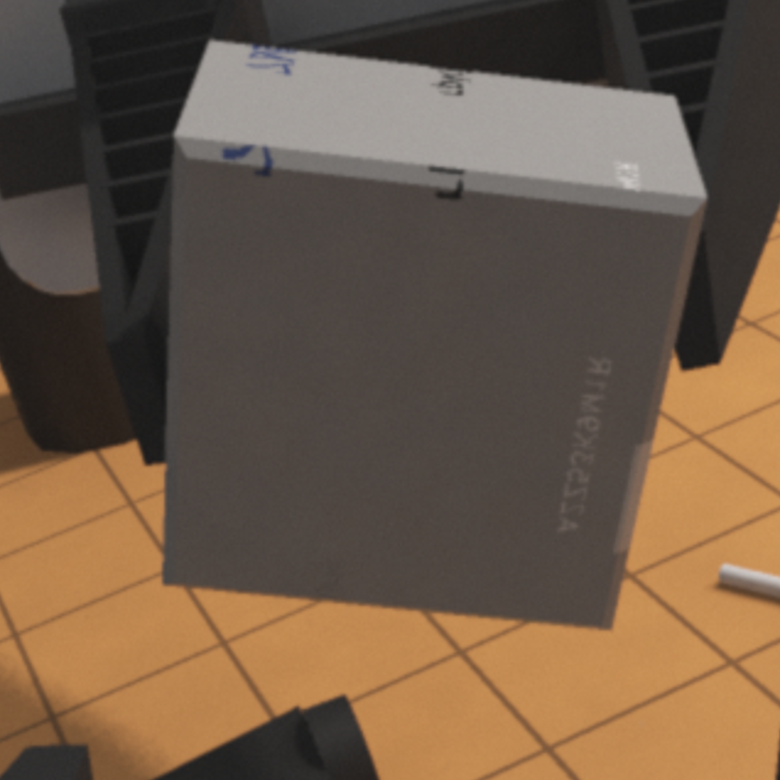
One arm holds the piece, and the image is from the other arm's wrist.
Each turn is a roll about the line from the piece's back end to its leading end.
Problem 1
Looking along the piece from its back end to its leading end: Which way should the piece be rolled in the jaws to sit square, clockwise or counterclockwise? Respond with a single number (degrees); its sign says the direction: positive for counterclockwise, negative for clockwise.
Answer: -18

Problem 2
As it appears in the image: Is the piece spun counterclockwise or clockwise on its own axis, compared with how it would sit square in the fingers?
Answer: Clockwise

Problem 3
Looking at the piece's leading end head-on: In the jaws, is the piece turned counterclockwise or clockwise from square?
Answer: Clockwise
